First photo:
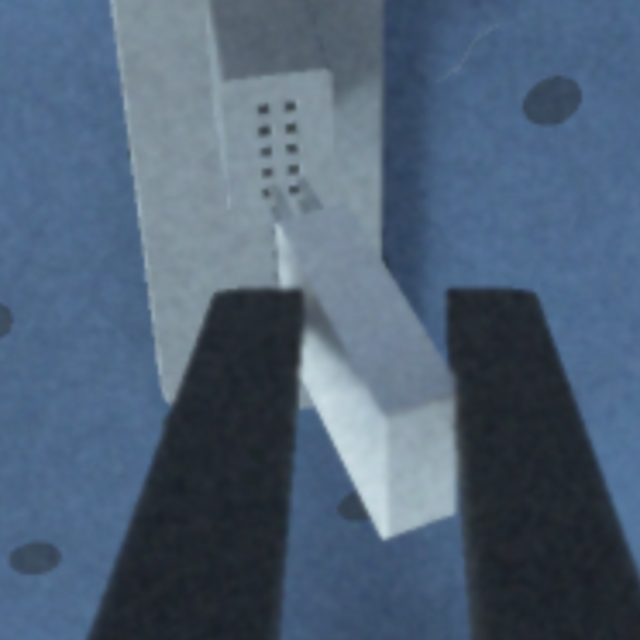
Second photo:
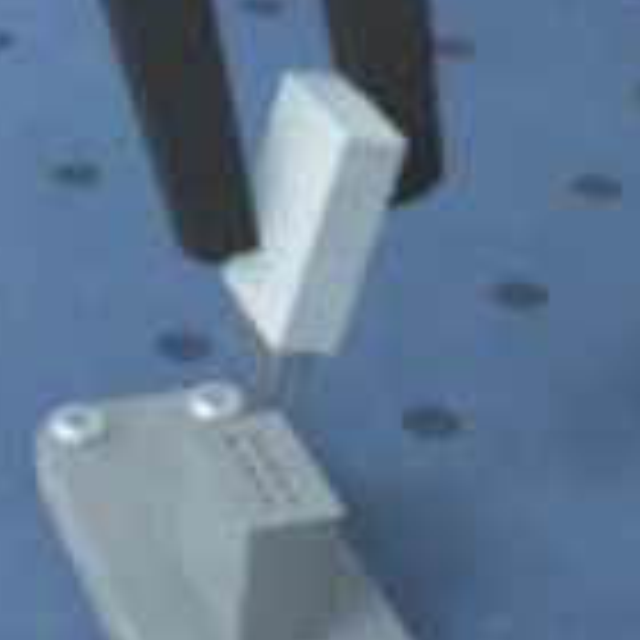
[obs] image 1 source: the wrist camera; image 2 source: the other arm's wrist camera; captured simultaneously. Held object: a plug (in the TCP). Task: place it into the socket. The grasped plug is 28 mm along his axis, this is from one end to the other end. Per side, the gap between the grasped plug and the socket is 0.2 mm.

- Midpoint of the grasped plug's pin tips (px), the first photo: (288, 228)
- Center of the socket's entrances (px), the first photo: (280, 151)
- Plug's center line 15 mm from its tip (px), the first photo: (352, 343)
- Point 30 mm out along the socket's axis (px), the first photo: (333, 387)
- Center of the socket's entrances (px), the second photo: (263, 468)
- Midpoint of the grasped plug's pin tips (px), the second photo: (261, 368)
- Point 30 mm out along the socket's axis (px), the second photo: (289, 211)
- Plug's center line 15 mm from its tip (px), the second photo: (304, 234)
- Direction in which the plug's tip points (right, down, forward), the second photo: [-0.15, 0.83, 0.54]
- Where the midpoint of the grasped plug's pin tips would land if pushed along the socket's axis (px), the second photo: (252, 465)
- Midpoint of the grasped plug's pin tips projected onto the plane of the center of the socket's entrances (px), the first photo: (270, 145)

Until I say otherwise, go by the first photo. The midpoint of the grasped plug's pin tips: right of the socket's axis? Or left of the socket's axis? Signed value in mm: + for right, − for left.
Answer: -0.8

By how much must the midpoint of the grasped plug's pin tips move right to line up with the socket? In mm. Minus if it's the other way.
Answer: 0.8

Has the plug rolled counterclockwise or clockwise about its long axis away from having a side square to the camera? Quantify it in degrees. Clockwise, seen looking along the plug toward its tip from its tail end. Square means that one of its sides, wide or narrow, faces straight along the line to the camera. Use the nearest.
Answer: 19.2 deg clockwise
